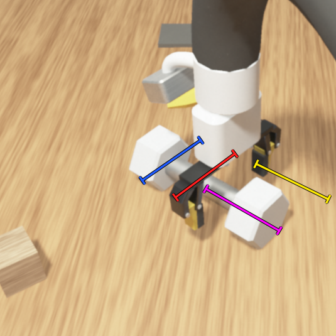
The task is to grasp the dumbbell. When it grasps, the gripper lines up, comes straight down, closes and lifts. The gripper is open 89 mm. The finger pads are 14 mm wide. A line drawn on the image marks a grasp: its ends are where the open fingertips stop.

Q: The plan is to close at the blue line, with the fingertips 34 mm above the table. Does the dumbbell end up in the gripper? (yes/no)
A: no
